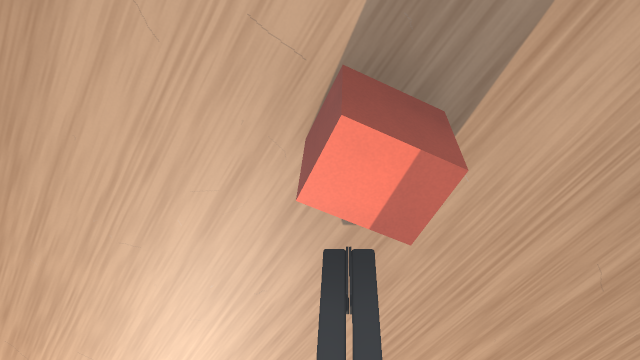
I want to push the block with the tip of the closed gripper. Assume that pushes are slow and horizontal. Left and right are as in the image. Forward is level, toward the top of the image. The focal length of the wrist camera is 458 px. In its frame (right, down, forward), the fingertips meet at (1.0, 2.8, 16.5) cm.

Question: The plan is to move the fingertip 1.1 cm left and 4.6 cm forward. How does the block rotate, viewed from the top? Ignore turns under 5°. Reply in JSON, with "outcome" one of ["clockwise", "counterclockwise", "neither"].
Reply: {"outcome": "clockwise"}

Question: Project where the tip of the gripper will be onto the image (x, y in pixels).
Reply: (318, 145)

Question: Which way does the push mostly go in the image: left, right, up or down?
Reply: up

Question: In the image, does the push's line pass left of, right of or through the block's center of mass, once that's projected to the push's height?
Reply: Left of it

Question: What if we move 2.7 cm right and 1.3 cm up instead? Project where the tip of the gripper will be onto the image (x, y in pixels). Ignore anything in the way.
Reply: (428, 286)
